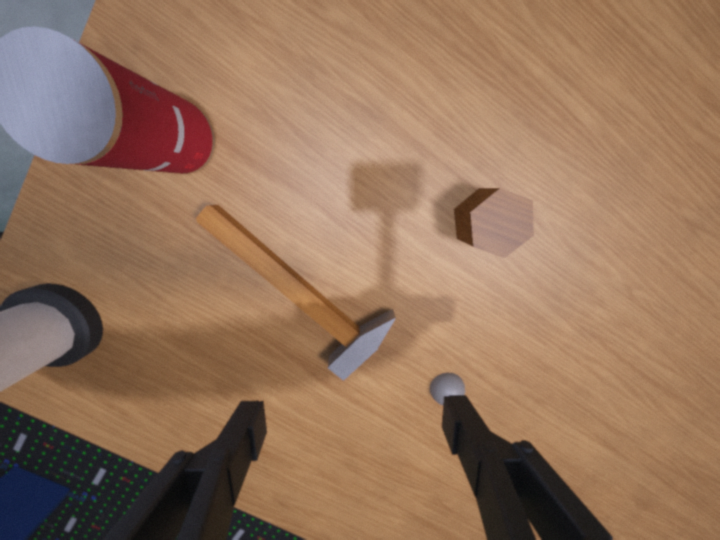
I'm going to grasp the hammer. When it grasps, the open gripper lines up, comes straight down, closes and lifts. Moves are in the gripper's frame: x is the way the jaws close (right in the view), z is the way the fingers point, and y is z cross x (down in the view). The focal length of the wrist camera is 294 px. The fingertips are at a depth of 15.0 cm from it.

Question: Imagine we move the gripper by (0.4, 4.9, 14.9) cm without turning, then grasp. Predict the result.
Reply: The fingers miss it, and close on air.
